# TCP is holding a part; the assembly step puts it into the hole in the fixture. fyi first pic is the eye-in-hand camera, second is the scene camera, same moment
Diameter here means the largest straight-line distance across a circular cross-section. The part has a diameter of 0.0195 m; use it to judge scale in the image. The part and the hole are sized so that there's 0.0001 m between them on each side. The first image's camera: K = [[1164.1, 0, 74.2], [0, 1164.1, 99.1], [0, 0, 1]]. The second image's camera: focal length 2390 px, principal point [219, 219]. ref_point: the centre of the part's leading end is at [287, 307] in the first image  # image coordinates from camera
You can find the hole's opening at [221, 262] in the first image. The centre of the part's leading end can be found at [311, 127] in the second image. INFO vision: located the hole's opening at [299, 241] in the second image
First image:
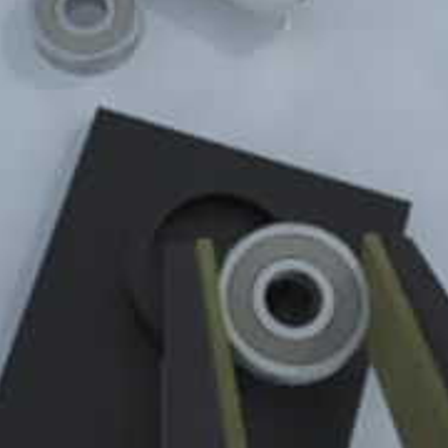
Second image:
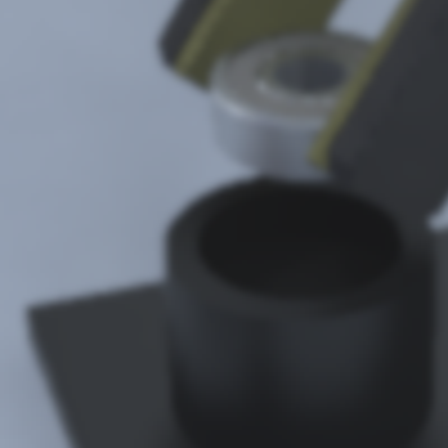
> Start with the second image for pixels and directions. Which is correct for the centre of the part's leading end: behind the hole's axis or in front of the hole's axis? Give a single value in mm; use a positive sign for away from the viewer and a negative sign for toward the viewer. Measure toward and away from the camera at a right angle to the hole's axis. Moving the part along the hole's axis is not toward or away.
10.7

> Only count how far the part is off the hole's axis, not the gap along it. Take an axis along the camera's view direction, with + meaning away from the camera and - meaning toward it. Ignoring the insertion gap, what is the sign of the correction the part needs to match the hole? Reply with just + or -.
-
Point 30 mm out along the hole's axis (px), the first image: [238, 203]
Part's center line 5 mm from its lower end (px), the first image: [292, 299]
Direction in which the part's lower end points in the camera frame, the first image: [0.05, 0.35, 0.93]
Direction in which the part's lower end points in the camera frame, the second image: [0.03, 0.84, 0.54]
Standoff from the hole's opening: 6.3 mm
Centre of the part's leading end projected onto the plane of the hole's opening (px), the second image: [312, 182]
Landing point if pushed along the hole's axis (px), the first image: [282, 315]
